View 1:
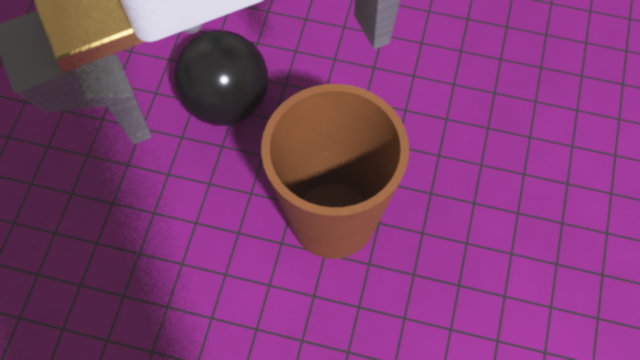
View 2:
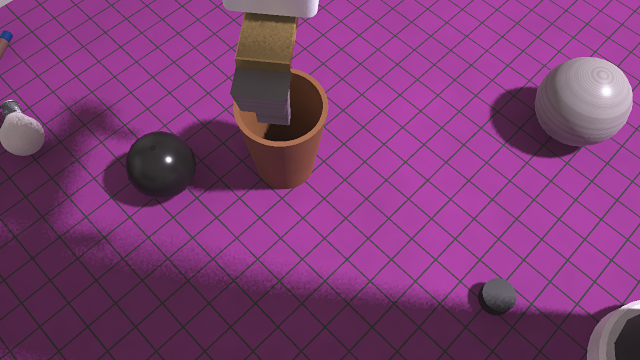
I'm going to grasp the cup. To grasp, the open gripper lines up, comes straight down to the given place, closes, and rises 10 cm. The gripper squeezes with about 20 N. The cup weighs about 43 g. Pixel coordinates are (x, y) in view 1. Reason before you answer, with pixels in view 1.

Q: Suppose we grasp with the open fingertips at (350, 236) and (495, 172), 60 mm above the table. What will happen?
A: Way in: a finger hits the cup at (332, 209).
Answer: A finger hits the cup on the way in.
